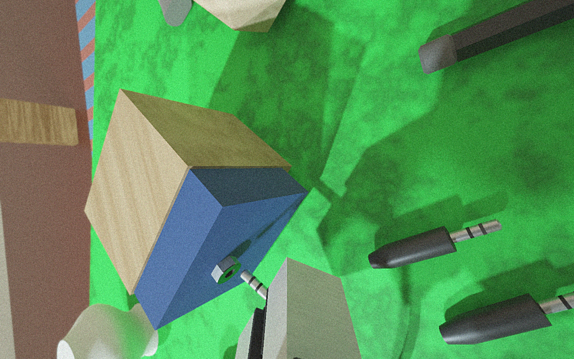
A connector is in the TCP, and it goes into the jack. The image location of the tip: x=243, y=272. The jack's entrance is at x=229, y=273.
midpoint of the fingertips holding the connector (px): x=286, y=307
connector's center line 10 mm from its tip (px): x=263, y=290
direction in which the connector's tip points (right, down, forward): [-0.77, -0.54, 0.35]
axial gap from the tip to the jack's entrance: 2.1 mm
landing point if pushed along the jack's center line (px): x=239, y=267
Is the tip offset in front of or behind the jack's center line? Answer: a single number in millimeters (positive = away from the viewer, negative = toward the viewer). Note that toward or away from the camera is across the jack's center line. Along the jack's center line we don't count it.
2.6
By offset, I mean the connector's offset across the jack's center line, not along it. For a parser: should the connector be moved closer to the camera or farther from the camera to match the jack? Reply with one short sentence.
It should be moved closer to the camera.
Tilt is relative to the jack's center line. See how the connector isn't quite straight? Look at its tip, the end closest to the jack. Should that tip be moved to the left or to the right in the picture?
Right
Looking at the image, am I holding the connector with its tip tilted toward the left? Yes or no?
Yes
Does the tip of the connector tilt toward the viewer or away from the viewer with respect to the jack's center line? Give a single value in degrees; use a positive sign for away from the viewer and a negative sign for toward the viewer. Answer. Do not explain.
-1
